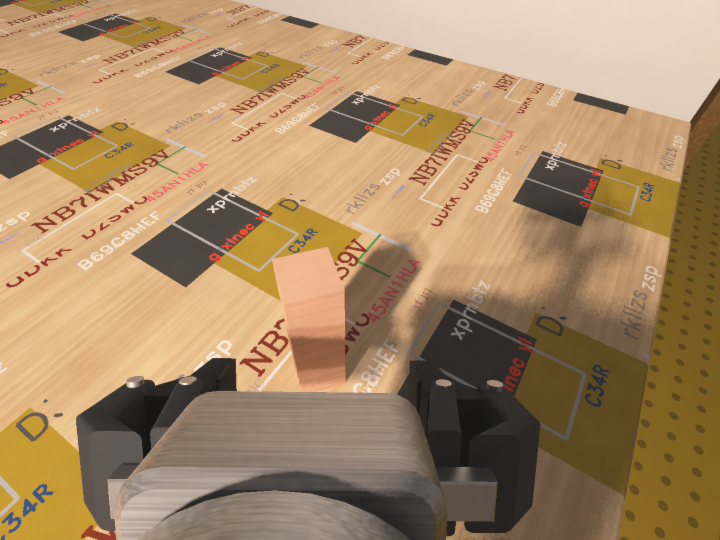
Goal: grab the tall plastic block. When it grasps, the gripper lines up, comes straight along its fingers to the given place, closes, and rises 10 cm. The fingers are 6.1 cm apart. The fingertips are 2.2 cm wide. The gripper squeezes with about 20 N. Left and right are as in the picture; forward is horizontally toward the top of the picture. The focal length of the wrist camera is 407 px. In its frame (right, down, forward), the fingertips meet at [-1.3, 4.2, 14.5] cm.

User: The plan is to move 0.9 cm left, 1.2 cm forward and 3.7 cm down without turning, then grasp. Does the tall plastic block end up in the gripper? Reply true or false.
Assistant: false
